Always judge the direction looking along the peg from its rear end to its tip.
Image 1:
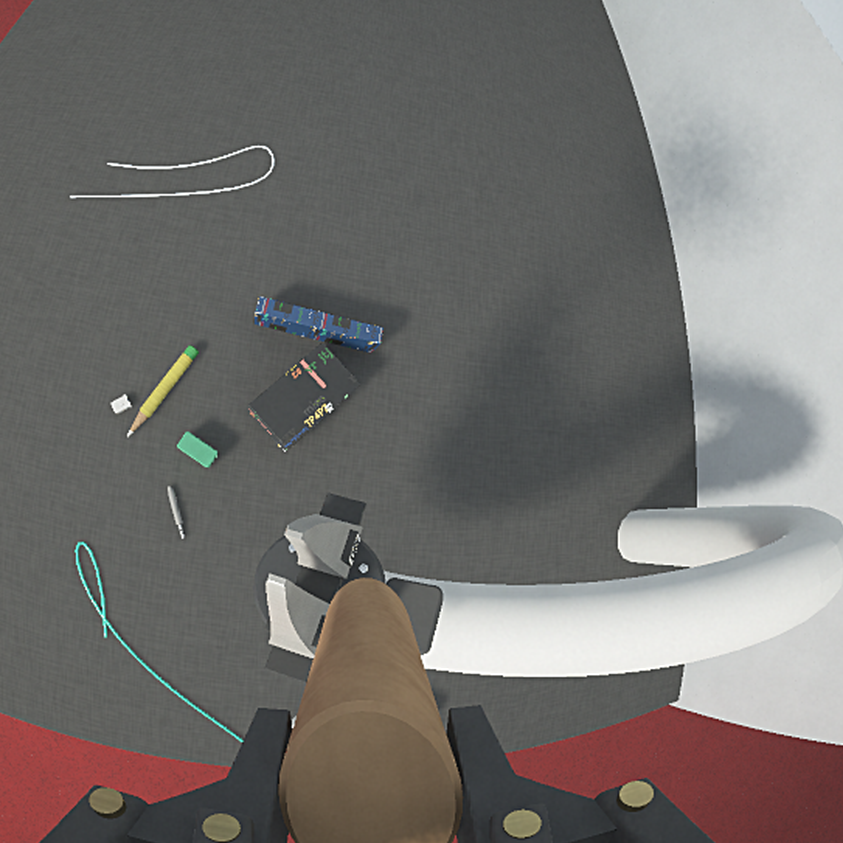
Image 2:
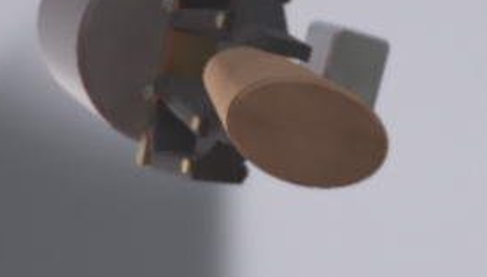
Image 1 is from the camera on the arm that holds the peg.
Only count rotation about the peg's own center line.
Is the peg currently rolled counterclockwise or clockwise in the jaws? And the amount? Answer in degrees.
Counterclockwise, 3.3 degrees
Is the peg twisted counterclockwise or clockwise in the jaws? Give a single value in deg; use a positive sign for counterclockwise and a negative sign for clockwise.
3.3
